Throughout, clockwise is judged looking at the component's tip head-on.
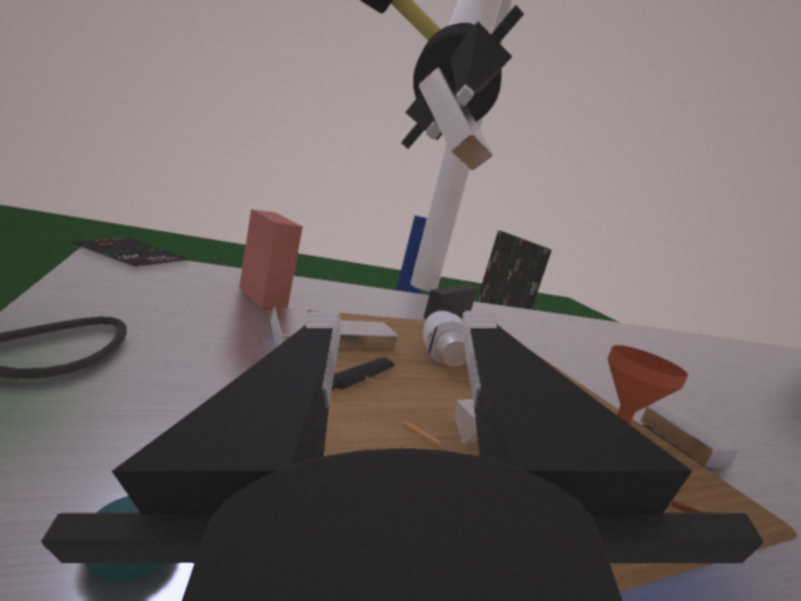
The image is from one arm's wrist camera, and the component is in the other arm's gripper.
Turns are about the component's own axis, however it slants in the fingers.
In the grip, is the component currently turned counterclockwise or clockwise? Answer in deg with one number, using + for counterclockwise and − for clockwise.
-13
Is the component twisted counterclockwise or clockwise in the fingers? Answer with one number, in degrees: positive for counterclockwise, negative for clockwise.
-13
